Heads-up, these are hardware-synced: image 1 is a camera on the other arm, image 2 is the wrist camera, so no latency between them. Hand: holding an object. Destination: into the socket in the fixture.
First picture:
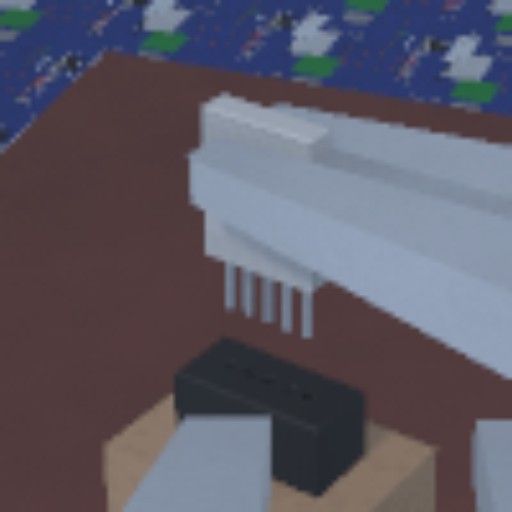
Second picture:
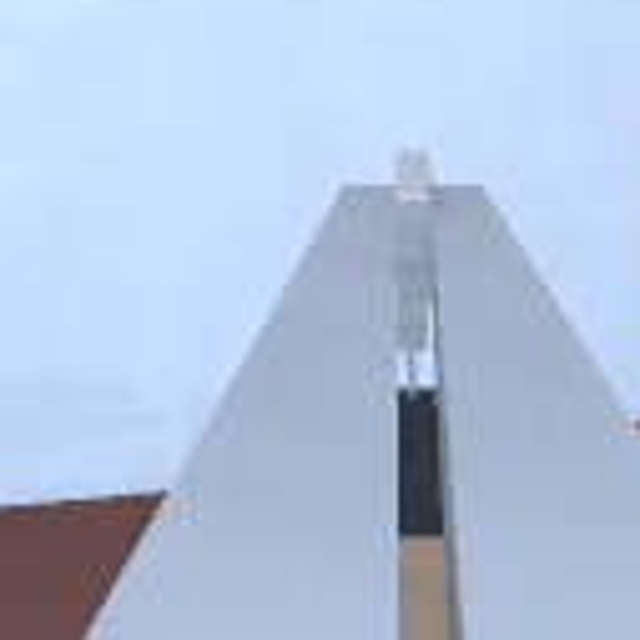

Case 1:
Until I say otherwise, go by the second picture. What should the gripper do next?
It's lined up and straight, so slide it straight in.
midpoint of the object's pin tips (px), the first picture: [268, 321]
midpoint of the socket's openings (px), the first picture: [269, 380]
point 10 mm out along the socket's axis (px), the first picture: [268, 302]
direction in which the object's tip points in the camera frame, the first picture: [-0.01, 0.86, 0.52]
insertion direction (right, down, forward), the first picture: [-0.01, 0.86, 0.52]
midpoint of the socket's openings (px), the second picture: [409, 427]
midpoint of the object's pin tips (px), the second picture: [410, 372]
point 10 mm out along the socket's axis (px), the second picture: [410, 353]
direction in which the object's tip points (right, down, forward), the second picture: [-0.01, 0.96, 0.30]
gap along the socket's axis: 8 mm
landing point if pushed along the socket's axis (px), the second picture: [409, 427]
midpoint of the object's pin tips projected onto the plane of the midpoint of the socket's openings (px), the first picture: [269, 380]
